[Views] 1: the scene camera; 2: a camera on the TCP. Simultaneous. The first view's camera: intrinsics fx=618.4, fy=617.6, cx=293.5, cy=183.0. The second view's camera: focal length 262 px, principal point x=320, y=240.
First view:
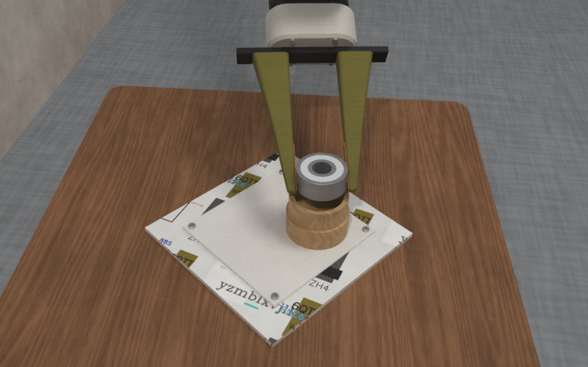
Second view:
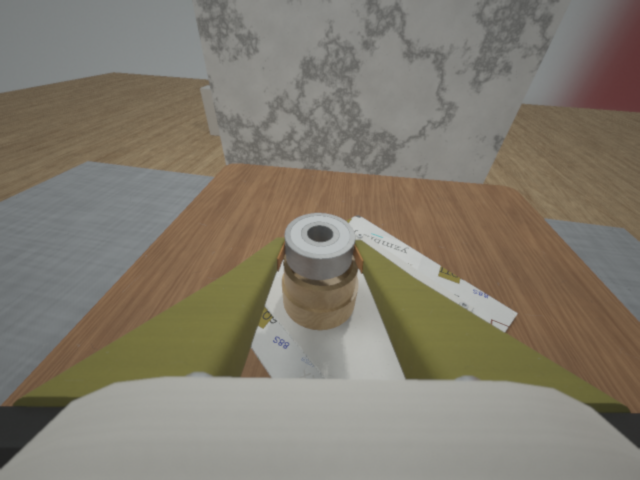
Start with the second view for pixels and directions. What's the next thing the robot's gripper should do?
Move the grasped bearing 0.1 cm right and 0.2 cm to the far side. Then push it straight in.
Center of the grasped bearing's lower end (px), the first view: x=321, y=184
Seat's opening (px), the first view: x=318, y=193
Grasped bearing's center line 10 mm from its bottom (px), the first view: x=321, y=174
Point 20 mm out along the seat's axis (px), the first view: x=320, y=173
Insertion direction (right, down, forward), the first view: [-0.02, 0.76, 0.65]
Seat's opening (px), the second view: x=321, y=261
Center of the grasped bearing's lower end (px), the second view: x=319, y=254
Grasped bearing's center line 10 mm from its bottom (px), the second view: x=319, y=241
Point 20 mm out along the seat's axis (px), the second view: x=322, y=235
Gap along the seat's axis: 0.7 cm
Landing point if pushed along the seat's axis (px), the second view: x=318, y=263
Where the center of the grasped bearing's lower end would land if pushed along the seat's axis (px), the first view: x=320, y=192
